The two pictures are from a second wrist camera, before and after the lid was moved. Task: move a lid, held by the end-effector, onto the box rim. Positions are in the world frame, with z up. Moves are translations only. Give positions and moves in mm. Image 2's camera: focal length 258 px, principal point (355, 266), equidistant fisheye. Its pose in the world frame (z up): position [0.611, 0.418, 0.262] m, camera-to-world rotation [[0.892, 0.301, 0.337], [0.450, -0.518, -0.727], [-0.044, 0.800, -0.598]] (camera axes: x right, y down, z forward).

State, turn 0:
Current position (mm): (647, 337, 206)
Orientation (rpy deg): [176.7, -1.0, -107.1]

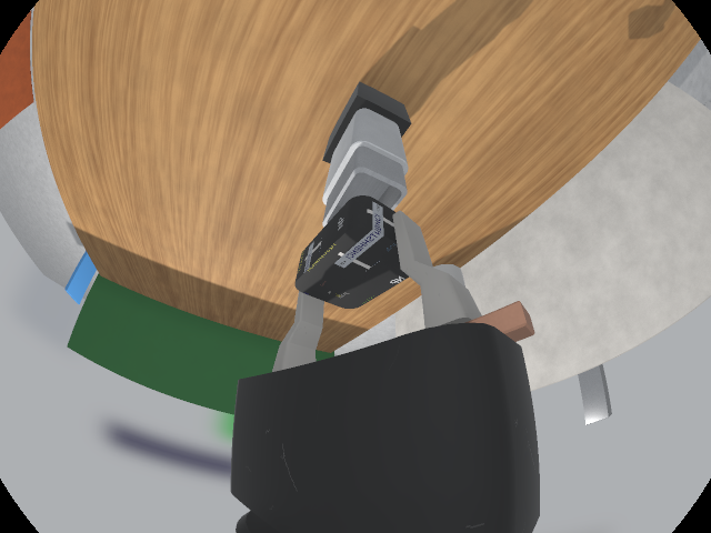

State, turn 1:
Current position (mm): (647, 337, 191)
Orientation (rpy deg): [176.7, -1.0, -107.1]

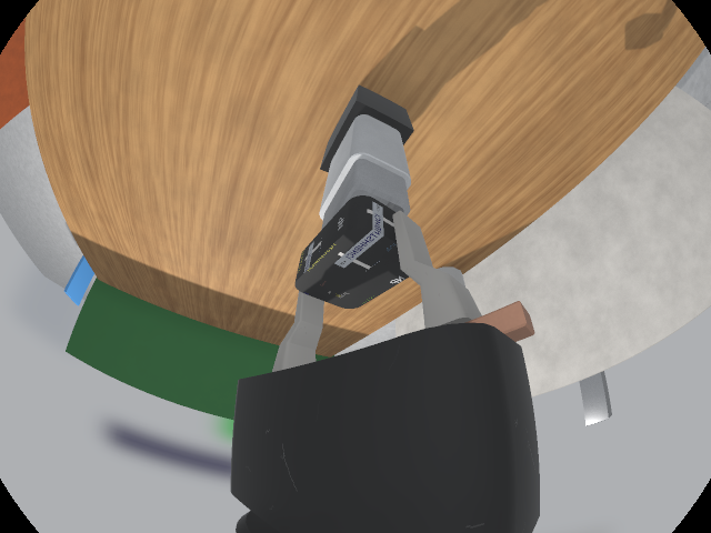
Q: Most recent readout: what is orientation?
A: [176.7, -1.0, -107.1]

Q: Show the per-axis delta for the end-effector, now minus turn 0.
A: (0, 0, -15)

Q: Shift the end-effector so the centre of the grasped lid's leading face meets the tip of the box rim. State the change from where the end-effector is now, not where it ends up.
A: (2, 0, -13)
